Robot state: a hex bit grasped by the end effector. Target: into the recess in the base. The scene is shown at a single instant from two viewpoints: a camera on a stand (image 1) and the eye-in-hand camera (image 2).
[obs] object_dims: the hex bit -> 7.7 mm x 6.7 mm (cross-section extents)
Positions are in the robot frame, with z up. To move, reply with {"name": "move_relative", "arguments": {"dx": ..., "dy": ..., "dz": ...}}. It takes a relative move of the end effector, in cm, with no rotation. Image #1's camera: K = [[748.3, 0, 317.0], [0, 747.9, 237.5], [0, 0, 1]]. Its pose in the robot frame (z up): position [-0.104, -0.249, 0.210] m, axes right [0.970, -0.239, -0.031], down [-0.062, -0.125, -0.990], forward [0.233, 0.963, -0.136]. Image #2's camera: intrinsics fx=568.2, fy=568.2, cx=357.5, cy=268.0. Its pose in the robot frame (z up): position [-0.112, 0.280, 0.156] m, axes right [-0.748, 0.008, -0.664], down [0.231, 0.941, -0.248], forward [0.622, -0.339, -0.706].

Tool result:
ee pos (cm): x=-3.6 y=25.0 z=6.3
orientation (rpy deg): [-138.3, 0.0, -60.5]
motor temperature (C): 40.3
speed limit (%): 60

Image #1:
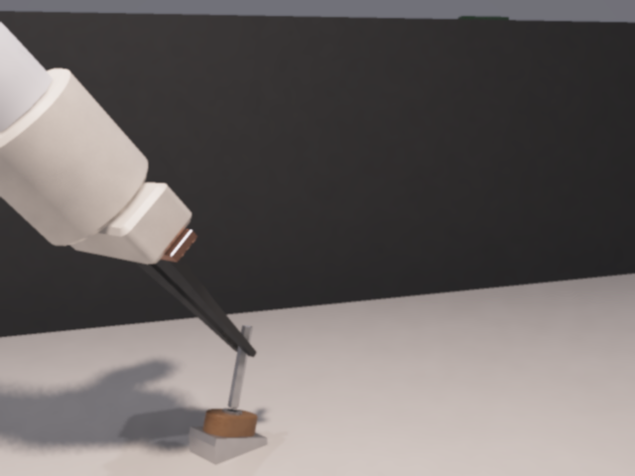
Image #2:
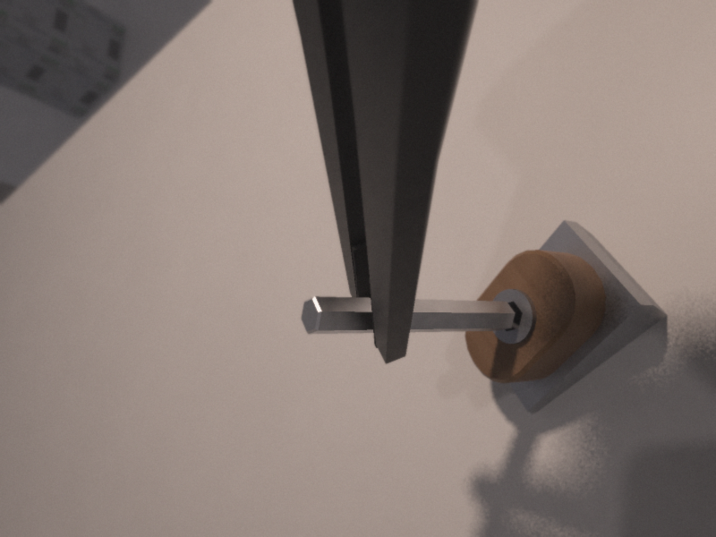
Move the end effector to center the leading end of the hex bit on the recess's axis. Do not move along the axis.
{"name": "move_relative", "arguments": {"dx": 0.0, "dy": 0.0, "dz": 0.0}}
